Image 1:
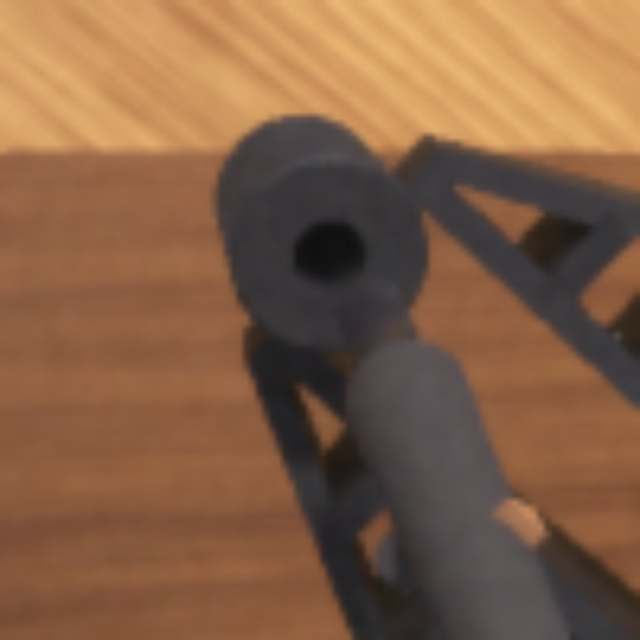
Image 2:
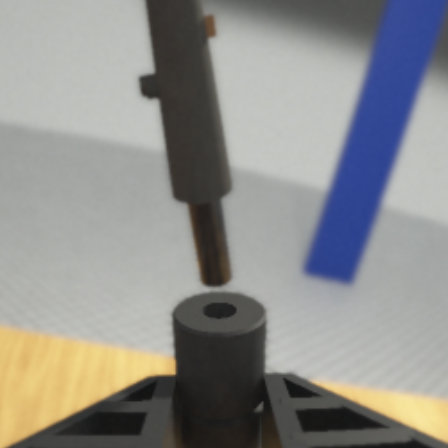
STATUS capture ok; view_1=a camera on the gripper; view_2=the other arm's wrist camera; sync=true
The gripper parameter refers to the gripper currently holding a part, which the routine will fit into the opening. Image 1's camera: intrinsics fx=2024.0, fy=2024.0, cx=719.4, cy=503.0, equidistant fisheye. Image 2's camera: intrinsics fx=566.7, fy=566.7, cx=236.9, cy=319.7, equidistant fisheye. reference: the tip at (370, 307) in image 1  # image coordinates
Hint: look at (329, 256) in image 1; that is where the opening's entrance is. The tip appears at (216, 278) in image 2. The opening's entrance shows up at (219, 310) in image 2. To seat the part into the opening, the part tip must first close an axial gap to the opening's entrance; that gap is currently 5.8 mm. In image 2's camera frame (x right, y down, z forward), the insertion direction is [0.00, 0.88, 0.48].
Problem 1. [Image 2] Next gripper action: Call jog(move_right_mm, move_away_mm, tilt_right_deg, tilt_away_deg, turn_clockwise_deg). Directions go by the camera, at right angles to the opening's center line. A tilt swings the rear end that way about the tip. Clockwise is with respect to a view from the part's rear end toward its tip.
jog(0.3, 2.8, 7, 10, 0)
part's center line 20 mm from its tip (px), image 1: (434, 465)
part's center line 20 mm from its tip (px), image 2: (192, 123)
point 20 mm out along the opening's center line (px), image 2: (217, 159)
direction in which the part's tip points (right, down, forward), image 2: [0.11, 0.77, 0.63]
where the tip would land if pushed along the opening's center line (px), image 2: (217, 320)
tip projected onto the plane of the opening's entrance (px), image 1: (359, 288)
